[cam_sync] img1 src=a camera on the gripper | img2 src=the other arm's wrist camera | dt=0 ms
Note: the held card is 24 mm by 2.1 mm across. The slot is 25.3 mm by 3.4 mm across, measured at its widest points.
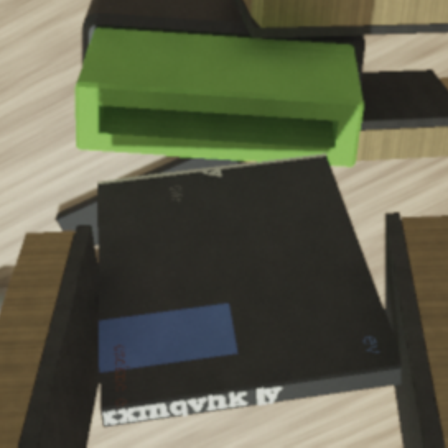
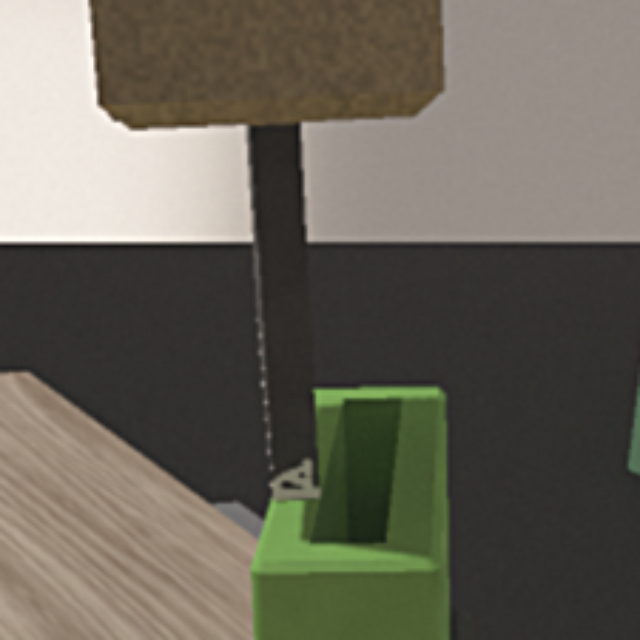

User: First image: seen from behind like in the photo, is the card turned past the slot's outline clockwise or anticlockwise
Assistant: anticlockwise

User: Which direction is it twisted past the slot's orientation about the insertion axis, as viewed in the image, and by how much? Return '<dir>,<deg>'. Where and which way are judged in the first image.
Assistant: counterclockwise,7.3

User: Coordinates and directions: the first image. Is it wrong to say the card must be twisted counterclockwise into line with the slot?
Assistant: Yes

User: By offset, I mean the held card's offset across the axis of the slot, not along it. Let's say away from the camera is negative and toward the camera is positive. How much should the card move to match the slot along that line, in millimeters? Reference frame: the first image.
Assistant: +3.8 mm

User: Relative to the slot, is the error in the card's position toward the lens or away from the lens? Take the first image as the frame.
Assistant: Away from the lens

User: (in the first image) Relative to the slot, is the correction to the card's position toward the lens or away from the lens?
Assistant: Toward the lens

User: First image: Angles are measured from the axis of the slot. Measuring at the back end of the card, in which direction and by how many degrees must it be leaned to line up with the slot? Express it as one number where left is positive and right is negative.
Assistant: +8.3°

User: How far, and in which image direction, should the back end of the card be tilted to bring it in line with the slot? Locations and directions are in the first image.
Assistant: 8.3° to the left

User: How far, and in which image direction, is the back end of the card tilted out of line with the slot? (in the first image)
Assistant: 8.3° to the right
